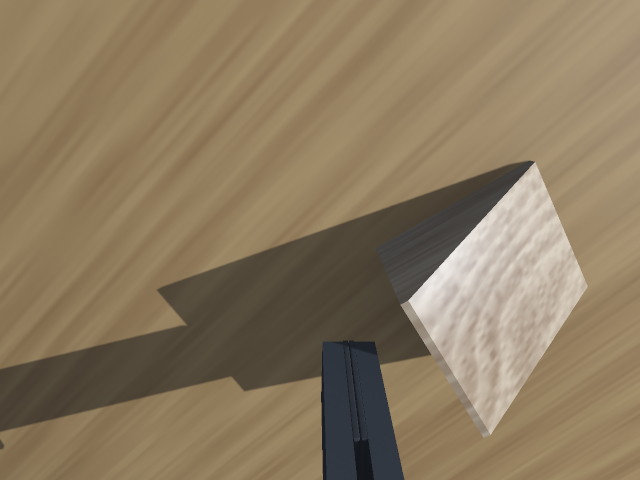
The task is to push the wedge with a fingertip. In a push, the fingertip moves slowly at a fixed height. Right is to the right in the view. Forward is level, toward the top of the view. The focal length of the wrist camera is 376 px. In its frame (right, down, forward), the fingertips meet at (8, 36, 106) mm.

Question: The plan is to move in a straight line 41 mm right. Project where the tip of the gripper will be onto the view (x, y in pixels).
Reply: (490, 368)

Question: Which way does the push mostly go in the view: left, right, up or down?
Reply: right

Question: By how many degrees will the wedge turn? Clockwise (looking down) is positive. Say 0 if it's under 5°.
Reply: -32
